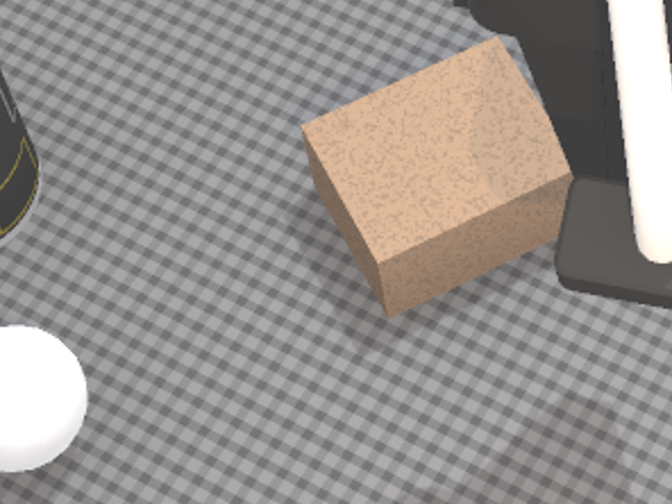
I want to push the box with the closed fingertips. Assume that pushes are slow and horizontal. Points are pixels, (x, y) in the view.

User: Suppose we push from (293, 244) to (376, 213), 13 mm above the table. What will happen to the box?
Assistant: It slides along with almost no turn.
